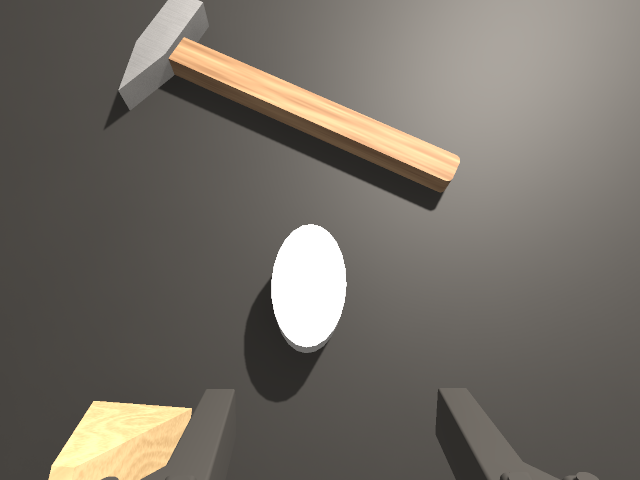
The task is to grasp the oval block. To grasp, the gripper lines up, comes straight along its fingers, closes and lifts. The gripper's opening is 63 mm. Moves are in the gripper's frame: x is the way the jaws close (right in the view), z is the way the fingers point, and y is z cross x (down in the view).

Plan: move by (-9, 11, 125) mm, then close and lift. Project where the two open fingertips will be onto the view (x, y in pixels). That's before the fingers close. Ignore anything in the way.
(251, 313) and (362, 313)

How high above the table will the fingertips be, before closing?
10 mm

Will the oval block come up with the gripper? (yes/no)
yes
